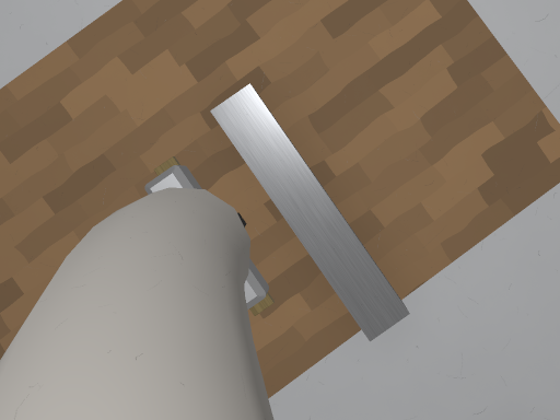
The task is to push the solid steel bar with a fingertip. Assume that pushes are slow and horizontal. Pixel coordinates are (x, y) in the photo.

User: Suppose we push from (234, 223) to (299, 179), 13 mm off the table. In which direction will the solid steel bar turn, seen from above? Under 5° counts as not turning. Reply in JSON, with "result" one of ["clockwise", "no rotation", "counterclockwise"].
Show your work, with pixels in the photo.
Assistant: In the photo, it goes mostly right.
The center of mass is at (310, 210).
The push's line passes above the center of mass.
Pushing right, above the center of mass, turns it clockwise.
Answer: {"result": "clockwise"}
